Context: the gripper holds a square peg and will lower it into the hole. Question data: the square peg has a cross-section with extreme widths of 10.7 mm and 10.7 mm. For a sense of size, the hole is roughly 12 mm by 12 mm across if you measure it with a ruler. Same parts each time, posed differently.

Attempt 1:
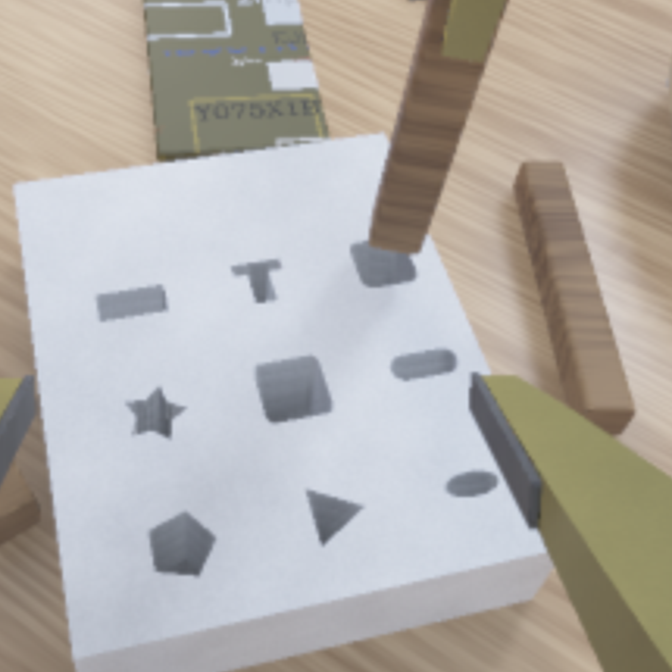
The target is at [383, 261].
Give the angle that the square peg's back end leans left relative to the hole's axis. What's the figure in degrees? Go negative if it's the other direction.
-2

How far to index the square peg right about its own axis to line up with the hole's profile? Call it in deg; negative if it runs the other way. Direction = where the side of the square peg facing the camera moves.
23
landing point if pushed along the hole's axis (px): [390, 255]
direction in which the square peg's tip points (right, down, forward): [-0.07, 0.58, 0.81]

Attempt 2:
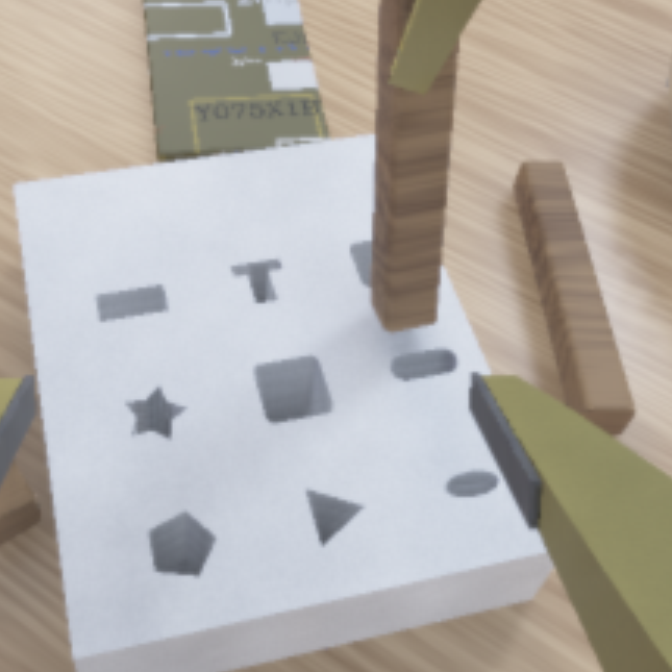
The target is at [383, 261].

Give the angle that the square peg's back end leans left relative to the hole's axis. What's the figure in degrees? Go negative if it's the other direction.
9

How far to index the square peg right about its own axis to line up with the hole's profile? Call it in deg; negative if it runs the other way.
0
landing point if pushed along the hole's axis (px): [400, 322]
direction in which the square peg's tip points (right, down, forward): [0.04, 0.81, 0.59]

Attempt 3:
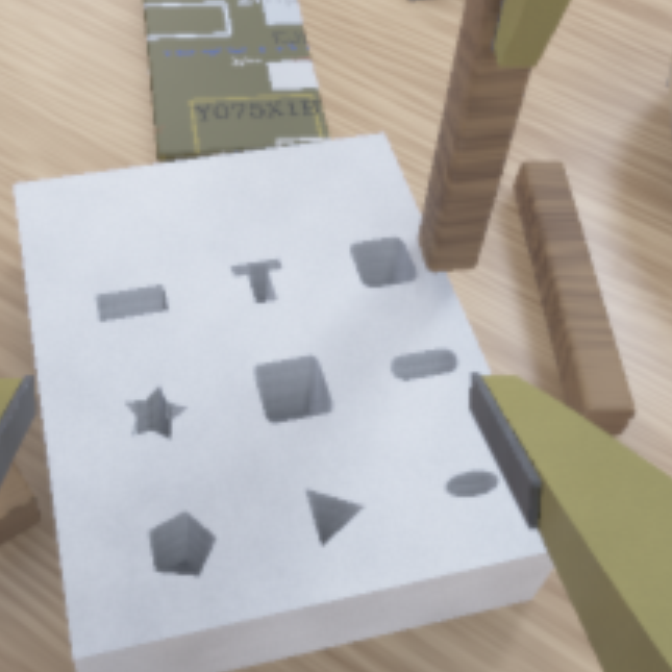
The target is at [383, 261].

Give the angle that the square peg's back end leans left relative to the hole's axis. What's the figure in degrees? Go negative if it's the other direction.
2

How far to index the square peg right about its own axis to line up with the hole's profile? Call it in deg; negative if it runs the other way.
6
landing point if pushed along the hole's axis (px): [446, 253]
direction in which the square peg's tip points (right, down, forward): [-0.02, 0.66, 0.75]
